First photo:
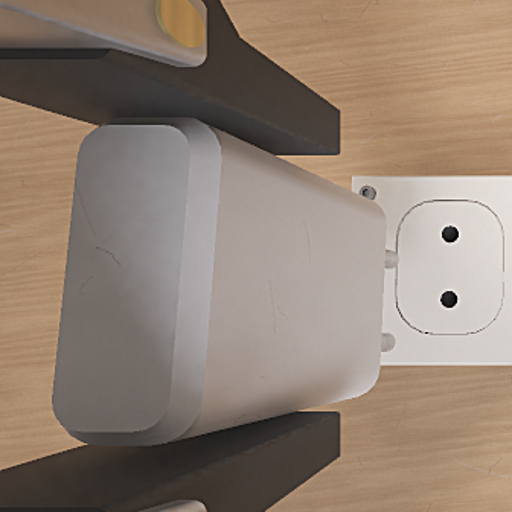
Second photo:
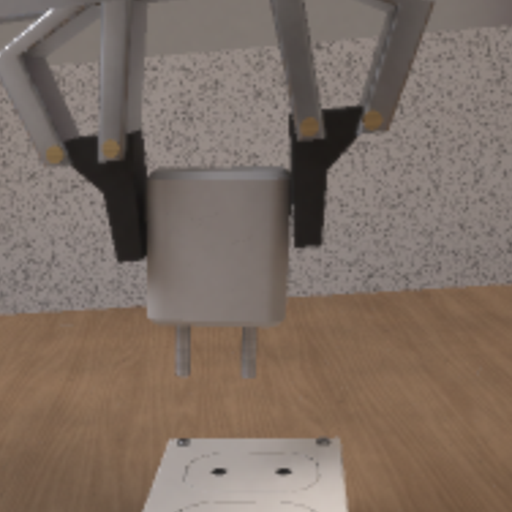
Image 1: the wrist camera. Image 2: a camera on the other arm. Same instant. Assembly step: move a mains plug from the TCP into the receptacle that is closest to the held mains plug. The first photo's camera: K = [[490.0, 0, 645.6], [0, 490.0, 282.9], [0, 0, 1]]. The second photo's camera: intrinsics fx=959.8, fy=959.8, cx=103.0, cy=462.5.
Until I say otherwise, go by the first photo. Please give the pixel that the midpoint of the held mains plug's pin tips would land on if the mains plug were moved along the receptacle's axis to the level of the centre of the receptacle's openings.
(441, 300)
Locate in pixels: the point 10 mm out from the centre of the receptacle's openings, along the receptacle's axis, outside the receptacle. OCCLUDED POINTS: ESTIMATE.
(434, 264)
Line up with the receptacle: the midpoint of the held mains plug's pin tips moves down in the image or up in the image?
up
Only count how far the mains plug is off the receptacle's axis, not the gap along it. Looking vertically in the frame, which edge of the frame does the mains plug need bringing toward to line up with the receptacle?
The top edge
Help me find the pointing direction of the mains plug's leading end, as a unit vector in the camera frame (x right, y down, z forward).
[0.00, 0.09, 1.00]
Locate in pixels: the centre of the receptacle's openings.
(449, 266)
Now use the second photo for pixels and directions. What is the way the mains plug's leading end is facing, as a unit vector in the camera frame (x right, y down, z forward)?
[0.02, 0.93, 0.37]
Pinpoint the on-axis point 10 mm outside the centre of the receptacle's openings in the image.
(250, 440)
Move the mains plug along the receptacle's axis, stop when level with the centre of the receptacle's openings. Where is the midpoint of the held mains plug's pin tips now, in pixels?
(218, 468)
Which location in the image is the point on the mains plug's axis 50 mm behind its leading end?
(218, 199)
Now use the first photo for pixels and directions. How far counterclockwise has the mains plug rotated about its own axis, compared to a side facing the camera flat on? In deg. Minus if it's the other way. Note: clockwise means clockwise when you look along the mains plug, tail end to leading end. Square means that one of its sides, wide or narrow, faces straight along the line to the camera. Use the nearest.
5.8
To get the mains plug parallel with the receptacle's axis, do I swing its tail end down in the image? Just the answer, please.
yes
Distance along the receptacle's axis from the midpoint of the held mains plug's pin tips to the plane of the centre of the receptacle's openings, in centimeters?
2.90 cm
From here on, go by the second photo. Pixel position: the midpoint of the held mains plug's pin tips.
(215, 376)
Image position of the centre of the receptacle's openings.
(251, 471)
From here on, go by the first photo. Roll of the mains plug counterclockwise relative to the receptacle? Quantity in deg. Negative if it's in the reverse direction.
0.2
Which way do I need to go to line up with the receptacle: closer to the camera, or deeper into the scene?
Closer to the camera.
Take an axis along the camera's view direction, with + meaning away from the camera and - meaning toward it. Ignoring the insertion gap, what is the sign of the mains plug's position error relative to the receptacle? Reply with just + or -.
+
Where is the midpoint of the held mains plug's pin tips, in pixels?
(388, 300)
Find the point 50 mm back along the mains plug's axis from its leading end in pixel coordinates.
(188, 280)
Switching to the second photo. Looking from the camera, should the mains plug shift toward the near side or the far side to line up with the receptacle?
Near side
